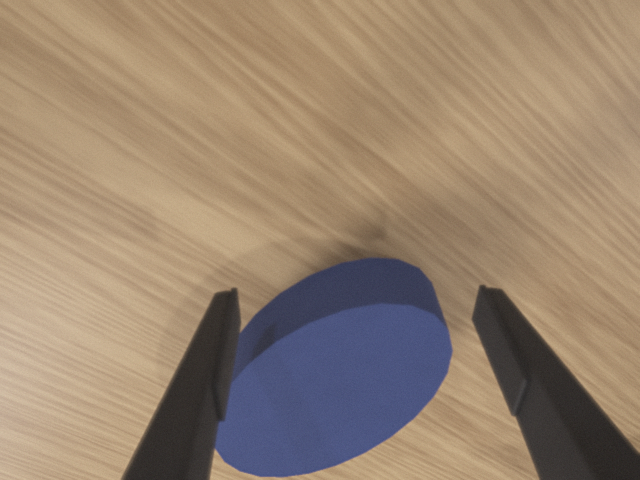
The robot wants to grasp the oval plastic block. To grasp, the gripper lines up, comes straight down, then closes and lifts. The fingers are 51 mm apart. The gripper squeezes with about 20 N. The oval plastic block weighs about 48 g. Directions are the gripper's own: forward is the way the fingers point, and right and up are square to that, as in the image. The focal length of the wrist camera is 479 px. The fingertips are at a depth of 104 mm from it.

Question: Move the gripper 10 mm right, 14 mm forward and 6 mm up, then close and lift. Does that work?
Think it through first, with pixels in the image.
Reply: Open fingertips: [286, 244] and [504, 242]
Their height above the table: 7 mm
Way in: clear.
Between the pads: nothing. They close 4 mm to the side of it.
Answer: No

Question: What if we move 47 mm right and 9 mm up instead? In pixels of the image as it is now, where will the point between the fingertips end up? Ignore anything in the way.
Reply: [584, 268]

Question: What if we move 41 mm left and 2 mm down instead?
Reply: [170, 314]
